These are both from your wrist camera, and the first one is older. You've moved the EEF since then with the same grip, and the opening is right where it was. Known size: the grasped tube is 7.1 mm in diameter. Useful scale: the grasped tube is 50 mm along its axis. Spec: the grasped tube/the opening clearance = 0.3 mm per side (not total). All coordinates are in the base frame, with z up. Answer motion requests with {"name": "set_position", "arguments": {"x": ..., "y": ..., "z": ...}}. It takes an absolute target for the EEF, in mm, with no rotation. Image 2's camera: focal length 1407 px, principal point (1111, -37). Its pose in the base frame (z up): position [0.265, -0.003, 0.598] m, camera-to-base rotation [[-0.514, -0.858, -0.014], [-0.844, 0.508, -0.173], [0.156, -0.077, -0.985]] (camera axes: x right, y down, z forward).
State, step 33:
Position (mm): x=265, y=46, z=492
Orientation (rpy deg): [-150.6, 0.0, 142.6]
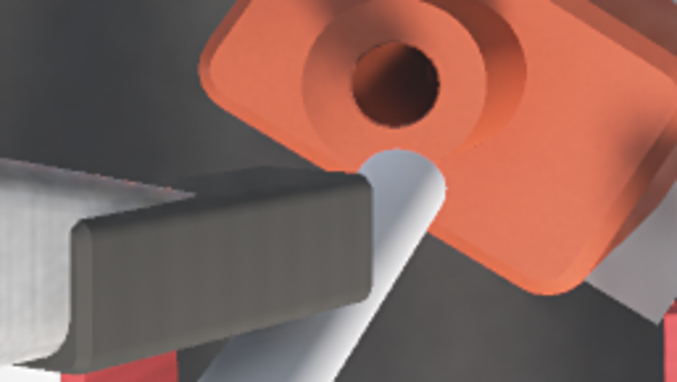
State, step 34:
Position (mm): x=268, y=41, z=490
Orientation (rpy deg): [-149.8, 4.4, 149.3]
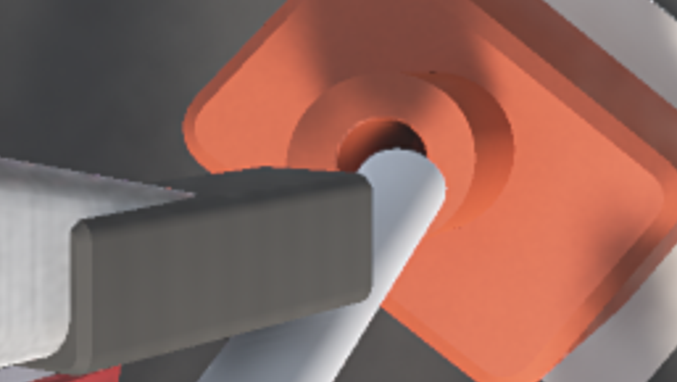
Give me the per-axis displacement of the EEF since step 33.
x=3, y=-5, z=-2
